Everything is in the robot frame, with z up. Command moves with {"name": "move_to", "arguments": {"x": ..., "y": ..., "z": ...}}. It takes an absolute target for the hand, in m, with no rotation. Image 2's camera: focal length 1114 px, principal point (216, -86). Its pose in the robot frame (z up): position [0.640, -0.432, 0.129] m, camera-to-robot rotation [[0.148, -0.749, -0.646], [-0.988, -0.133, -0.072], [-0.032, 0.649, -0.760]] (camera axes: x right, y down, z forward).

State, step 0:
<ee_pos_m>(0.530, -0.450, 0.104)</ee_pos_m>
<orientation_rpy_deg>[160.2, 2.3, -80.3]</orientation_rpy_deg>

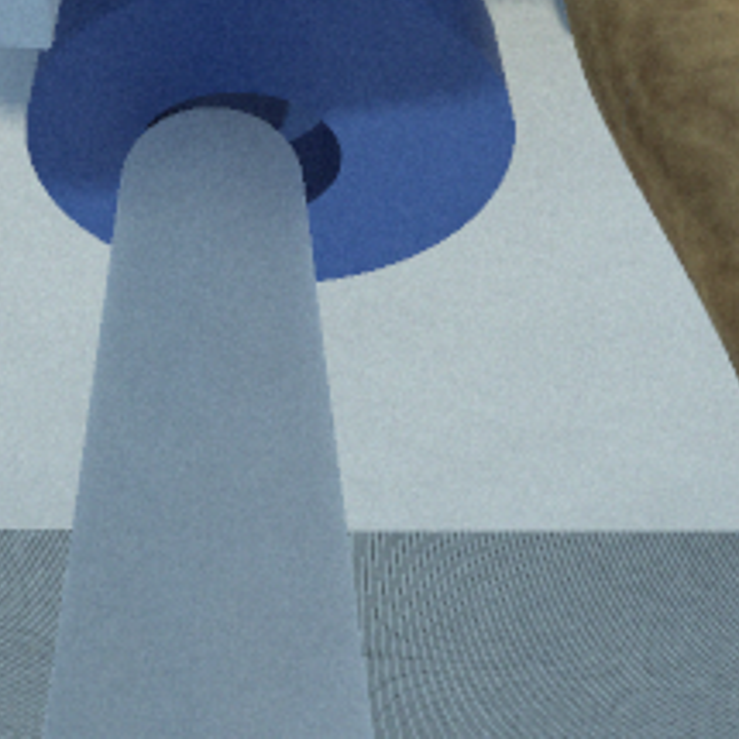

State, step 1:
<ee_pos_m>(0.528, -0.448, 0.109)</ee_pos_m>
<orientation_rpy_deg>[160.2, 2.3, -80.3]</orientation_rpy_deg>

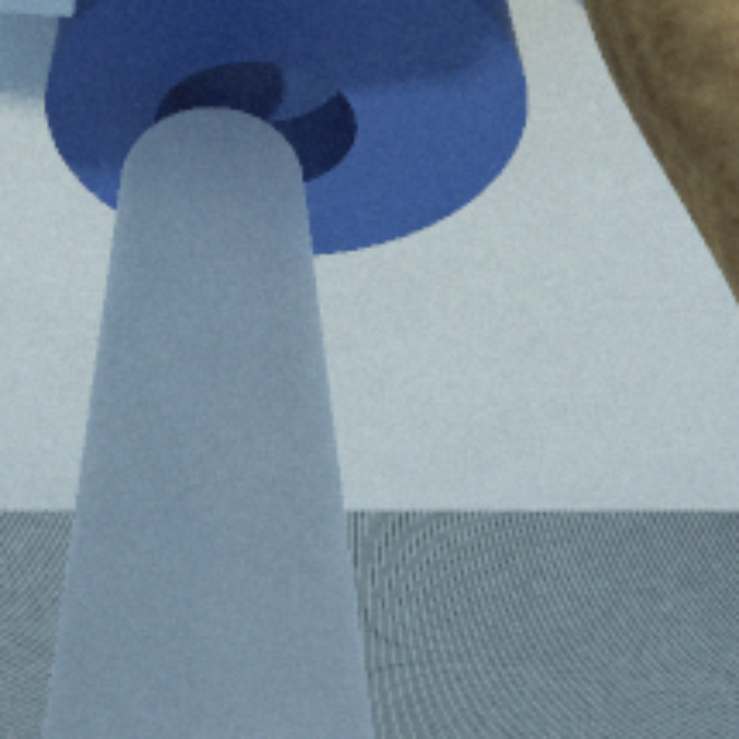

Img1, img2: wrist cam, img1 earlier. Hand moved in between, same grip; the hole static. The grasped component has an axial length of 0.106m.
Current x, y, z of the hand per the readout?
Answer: (0.528, -0.448, 0.109)

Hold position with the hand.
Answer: {"name": "move_to", "arguments": {"x": 0.528, "y": -0.448, "z": 0.109}}

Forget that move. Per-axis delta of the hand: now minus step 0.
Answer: (-0.002, 0.002, 0.005)
